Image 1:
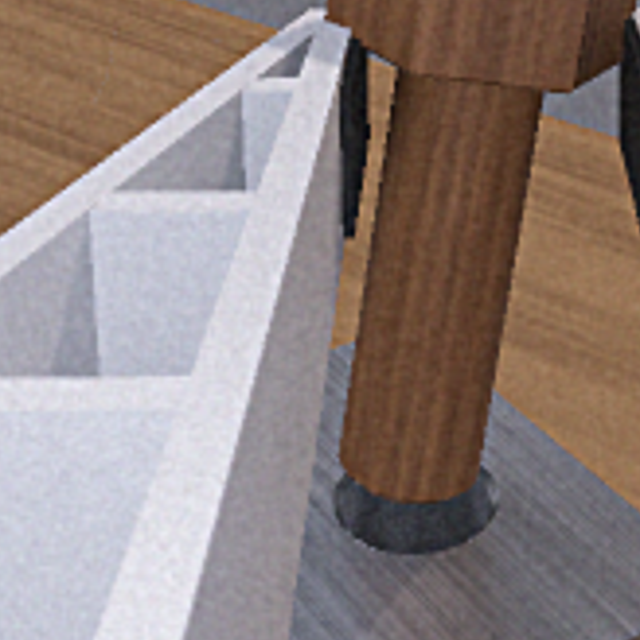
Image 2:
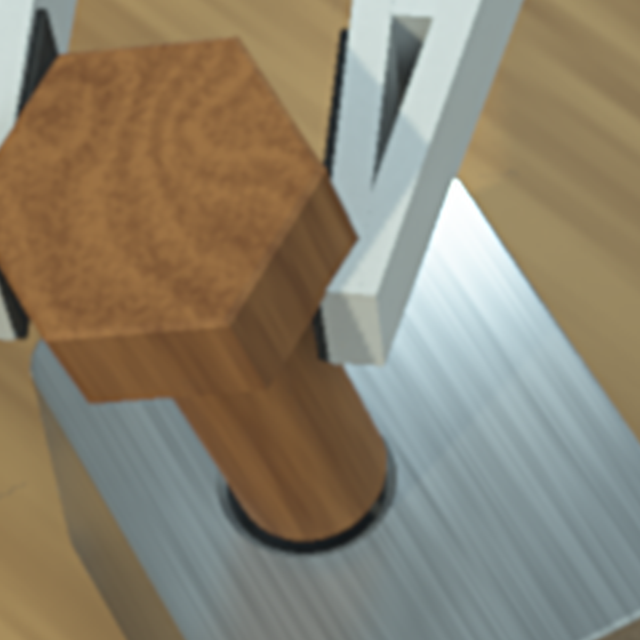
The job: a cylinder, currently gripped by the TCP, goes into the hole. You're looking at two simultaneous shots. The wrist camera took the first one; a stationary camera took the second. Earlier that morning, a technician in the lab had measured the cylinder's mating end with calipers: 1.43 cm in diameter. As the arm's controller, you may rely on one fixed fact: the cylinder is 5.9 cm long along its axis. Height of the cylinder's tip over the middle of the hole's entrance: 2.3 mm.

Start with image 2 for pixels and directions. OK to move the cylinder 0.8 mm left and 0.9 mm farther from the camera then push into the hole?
No. Tilt the cylinder's back end 11° right and 6° farther from the camera, pivoting on its leading end. Then make that move, and guide it straight in.
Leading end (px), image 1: (406, 473)
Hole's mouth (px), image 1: (416, 497)
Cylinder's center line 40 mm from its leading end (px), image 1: (467, 101)
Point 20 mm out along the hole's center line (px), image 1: (412, 329)
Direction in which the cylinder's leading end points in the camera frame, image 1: [-0.15, 0.96, 0.21]
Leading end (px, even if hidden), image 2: (314, 473)
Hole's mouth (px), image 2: (306, 479)
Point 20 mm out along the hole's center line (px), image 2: (293, 364)
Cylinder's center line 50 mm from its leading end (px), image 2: (171, 233)
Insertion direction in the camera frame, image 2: [0.01, 0.53, 0.85]
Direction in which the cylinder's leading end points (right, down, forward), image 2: [0.18, 0.41, 0.89]
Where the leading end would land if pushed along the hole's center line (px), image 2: (315, 486)
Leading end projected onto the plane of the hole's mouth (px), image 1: (407, 492)
